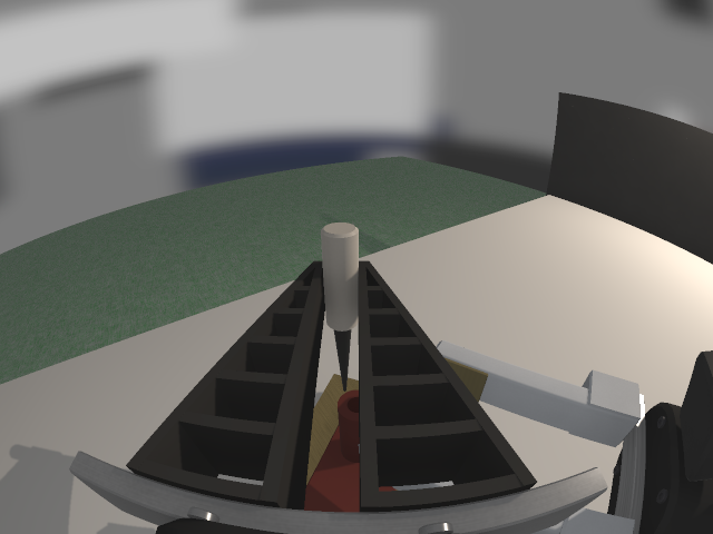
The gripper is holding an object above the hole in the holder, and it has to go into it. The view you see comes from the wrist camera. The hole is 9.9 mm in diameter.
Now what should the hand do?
Move the object 5.9 mm to the right and 7.7 mm toward the viewer. Then guide it straight in.

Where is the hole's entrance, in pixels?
(357, 404)

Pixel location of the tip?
(344, 390)

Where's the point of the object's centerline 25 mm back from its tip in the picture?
(343, 356)

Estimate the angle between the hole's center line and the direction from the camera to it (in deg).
35.7

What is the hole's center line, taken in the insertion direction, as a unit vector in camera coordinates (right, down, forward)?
[0.00, 0.88, 0.48]

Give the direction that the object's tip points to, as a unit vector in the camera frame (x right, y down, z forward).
[0.00, 0.88, 0.48]

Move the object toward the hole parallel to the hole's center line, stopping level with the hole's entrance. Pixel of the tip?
(345, 393)

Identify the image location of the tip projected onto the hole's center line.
(357, 401)
